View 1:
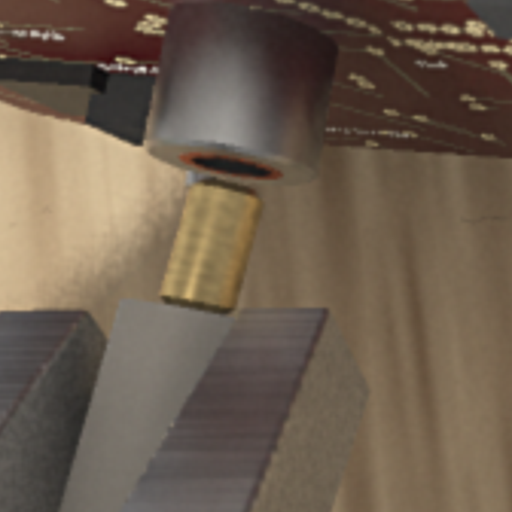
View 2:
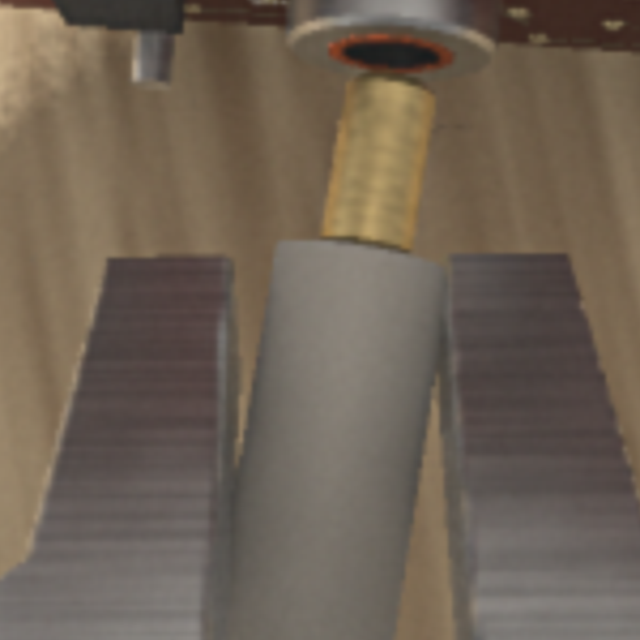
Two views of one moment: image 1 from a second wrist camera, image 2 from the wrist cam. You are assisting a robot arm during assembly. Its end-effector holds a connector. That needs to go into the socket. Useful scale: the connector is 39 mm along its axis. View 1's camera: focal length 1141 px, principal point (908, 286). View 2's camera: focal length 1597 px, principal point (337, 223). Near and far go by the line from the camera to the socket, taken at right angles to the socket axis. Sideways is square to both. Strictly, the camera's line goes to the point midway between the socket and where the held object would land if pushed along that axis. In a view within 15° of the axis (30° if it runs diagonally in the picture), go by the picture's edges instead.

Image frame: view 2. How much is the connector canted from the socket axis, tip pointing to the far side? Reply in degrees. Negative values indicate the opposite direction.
0
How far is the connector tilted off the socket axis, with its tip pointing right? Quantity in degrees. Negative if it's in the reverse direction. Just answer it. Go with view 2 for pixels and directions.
5
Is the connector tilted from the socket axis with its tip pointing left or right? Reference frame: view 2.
right
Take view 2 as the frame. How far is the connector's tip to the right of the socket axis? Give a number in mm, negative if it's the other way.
0.2
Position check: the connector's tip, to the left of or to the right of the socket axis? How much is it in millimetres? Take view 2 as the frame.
right, 0.2 mm
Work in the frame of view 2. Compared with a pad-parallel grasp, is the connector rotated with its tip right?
yes
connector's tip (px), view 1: (230, 184)
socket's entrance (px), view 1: (232, 166)
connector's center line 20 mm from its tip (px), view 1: (165, 420)
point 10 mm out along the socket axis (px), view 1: (211, 282)
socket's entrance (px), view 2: (391, 54)
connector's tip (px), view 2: (393, 80)
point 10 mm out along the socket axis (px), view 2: (380, 218)
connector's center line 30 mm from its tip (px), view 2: (309, 587)
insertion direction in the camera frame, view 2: [0.07, -0.98, 0.17]
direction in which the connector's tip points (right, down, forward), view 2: [0.16, -0.97, 0.17]
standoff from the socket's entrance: 1.6 mm
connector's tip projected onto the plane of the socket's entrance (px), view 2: (395, 54)
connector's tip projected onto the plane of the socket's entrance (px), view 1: (234, 166)
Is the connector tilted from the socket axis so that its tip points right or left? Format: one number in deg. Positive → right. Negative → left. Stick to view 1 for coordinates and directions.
5
